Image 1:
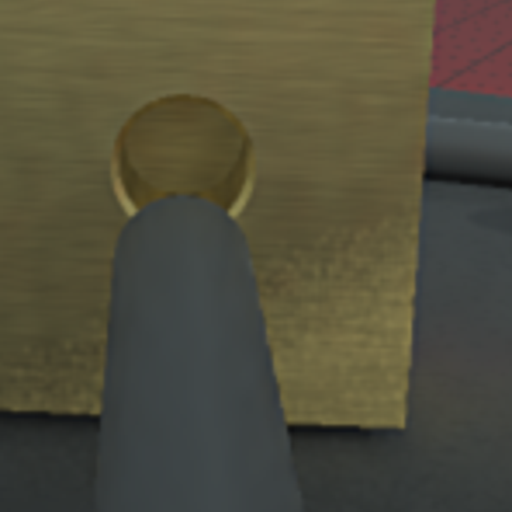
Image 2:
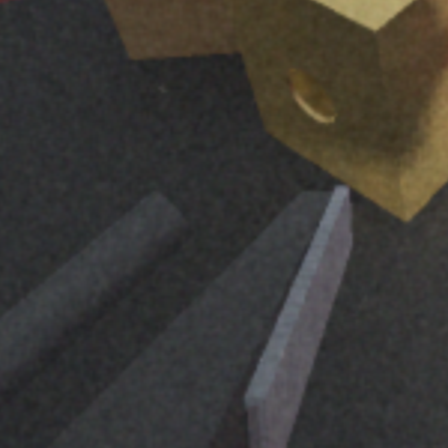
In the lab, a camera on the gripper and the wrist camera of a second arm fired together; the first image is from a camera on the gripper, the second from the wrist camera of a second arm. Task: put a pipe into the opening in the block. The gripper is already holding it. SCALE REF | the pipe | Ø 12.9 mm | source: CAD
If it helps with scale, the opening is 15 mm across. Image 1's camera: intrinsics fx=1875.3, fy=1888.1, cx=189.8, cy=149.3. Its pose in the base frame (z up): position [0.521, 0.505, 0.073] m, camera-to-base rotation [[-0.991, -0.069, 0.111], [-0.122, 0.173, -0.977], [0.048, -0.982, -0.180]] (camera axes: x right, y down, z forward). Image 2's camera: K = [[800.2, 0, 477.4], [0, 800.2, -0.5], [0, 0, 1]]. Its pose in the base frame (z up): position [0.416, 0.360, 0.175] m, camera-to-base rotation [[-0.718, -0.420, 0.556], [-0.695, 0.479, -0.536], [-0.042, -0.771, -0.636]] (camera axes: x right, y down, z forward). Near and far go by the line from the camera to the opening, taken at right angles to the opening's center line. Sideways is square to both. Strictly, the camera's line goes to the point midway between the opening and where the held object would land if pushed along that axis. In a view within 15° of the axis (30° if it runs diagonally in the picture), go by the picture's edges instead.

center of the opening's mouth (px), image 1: [183, 166]
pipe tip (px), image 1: [181, 263]
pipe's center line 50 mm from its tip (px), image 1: [193, 450]
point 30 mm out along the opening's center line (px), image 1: [183, 224]
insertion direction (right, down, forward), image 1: [0.00, -0.18, 0.98]
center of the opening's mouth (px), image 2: [310, 96]
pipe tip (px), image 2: [172, 214]
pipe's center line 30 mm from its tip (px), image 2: [46, 323]
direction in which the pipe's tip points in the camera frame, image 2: [0.58, -0.54, 0.60]
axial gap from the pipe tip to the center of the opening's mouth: 41.4 mm
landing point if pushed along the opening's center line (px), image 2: [310, 99]
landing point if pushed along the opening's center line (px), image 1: [182, 176]

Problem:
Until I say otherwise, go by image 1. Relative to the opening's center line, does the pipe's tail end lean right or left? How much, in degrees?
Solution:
right, 1.0 degrees

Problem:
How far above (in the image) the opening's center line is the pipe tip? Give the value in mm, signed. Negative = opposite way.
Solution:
-1.1

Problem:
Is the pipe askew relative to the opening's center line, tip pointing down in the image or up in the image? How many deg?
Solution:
up, 0.7 degrees
